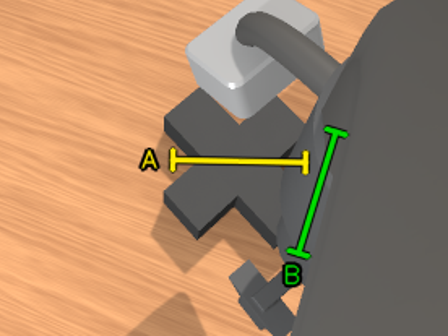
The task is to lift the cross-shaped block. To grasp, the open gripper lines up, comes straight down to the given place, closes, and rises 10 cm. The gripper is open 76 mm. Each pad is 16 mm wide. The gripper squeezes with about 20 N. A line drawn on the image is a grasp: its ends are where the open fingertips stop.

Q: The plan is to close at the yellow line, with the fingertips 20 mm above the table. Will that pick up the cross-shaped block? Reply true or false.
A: true
